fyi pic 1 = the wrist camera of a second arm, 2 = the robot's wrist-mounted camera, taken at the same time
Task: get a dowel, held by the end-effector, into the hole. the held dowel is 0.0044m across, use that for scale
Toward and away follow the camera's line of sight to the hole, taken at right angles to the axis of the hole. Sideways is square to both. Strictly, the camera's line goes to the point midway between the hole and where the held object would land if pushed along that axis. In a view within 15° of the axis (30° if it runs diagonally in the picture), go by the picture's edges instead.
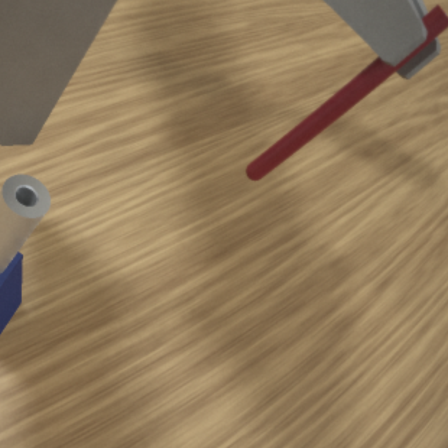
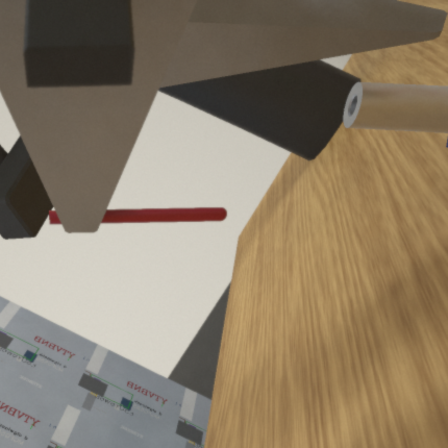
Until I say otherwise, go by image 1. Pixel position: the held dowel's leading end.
[248, 176]
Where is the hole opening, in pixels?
[26, 195]
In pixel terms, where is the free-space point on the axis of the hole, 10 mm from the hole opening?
[40, 174]
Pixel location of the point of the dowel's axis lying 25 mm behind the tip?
[328, 112]
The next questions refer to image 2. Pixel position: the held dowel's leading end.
[227, 214]
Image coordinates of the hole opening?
[352, 105]
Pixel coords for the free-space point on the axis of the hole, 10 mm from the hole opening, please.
[321, 103]
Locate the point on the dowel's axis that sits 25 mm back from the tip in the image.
[149, 215]
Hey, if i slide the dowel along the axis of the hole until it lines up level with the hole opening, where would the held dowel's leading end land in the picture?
[350, 222]
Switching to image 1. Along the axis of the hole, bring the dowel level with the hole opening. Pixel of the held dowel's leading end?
[161, 253]
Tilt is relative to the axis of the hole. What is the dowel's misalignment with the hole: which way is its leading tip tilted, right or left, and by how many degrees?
Left, 5 degrees
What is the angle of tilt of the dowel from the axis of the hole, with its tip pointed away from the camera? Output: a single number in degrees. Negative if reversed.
-4
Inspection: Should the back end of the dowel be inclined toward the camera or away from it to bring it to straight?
The back end should be inclined 4° toward the camera.
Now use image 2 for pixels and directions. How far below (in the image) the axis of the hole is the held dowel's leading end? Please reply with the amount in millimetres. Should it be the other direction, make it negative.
34.8
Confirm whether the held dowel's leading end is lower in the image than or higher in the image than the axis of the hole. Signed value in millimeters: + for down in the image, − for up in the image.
34.8
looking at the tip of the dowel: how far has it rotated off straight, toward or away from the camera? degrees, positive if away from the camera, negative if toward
+5°
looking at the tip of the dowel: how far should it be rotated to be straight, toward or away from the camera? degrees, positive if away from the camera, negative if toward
-5°
